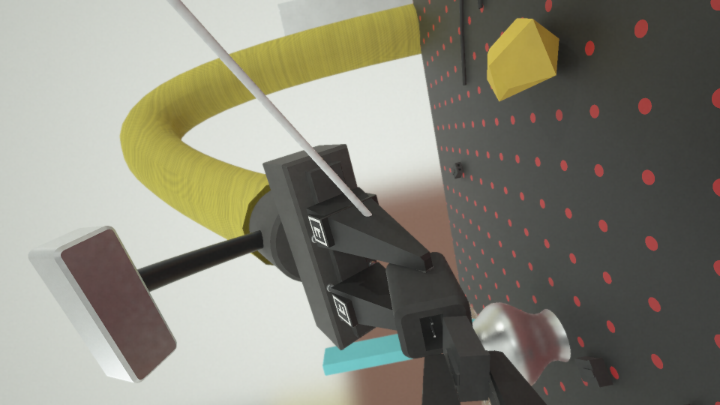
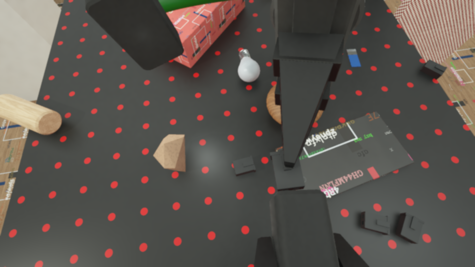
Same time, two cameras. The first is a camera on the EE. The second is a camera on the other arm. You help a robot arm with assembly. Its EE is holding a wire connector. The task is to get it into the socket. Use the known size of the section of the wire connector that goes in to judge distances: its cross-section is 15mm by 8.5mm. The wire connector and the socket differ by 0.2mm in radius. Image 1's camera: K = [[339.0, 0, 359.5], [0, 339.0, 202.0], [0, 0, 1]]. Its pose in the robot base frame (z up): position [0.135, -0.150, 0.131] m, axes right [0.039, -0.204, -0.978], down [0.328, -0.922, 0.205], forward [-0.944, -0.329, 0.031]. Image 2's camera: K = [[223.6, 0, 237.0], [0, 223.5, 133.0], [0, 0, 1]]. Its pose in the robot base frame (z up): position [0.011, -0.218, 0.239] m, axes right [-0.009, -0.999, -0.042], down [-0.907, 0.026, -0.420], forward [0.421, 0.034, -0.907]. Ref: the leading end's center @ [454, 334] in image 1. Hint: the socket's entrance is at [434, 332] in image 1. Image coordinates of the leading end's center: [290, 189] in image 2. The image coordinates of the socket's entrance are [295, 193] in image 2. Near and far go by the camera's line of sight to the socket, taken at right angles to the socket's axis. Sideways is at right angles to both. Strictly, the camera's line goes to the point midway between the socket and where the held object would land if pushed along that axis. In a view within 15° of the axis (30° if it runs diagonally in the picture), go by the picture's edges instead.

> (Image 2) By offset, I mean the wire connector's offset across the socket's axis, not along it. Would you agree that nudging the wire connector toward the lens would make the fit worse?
No
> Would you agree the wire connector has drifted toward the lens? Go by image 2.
No
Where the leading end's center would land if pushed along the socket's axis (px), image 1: [451, 327]
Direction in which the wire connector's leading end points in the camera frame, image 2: [0.10, 0.91, -0.41]
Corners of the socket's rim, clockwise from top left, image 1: [419, 318], [442, 313], [448, 346], [426, 351]
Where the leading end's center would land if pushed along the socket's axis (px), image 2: [291, 195]
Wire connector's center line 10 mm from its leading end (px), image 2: [287, 172]
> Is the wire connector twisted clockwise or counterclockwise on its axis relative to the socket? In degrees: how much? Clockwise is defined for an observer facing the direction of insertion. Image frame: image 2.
9 degrees clockwise
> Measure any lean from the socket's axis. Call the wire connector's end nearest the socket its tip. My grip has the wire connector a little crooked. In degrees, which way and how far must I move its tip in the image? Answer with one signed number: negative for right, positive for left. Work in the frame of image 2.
4°
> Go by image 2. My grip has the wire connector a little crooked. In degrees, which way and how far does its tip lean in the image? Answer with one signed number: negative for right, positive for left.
-4°
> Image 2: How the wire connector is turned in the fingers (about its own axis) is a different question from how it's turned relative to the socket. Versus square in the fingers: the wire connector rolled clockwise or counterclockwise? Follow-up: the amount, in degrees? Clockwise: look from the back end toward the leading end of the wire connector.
0 degrees
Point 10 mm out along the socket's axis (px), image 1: [440, 352]
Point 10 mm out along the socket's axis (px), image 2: [292, 174]
